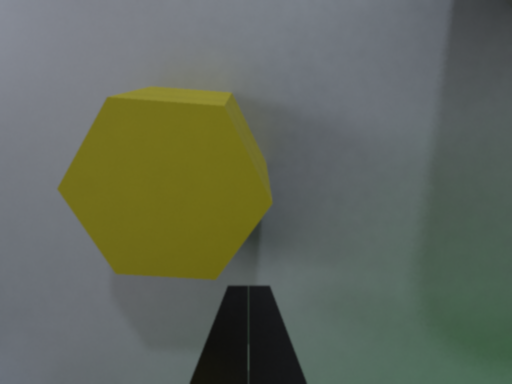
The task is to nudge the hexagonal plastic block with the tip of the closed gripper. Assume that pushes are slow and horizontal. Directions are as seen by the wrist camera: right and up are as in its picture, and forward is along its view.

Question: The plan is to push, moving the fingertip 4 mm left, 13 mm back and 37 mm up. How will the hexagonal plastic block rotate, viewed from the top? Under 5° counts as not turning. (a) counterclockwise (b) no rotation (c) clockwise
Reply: a
